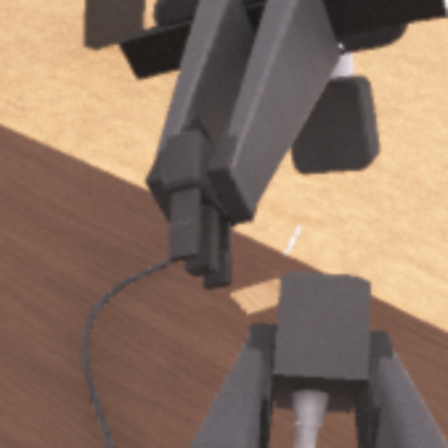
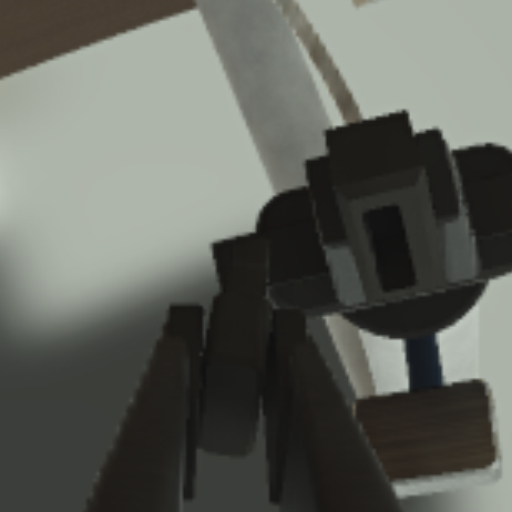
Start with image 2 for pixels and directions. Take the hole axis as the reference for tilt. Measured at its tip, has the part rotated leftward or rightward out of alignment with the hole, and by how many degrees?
Rightward, 6°
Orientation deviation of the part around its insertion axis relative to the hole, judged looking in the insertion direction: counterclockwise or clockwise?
clockwise
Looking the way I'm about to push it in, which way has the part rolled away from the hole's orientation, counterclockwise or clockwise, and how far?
Clockwise, 21°.
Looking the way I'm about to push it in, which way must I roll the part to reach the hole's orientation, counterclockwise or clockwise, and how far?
Counterclockwise, 21°.
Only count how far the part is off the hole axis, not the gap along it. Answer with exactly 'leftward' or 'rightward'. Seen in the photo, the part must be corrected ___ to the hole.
rightward
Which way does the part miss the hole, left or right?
left
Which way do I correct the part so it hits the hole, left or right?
right
